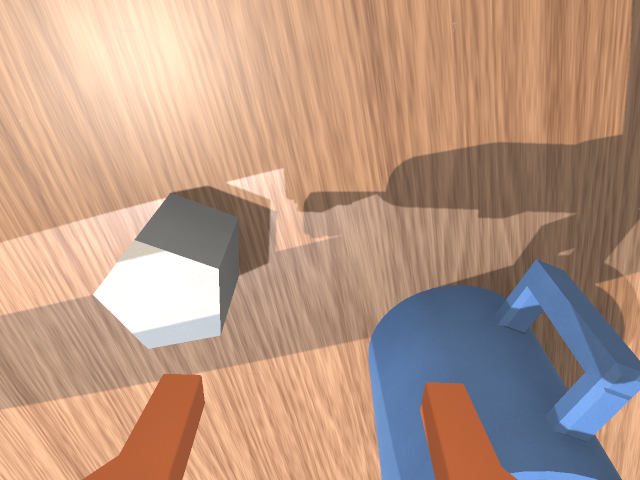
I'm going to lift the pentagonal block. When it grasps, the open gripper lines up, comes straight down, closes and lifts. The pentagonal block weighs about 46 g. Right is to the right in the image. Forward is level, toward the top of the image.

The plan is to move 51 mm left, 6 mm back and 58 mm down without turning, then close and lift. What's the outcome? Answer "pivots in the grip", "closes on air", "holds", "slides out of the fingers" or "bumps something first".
holds
